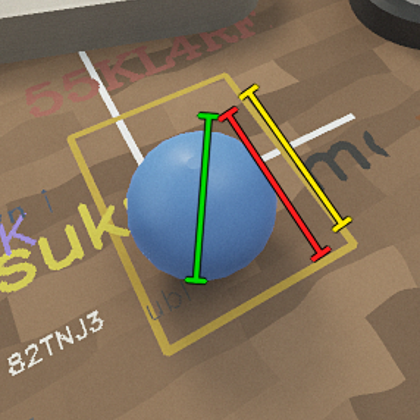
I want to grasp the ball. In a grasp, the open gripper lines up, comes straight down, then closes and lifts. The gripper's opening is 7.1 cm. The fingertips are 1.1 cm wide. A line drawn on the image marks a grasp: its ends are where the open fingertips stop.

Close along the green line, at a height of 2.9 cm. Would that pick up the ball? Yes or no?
Yes
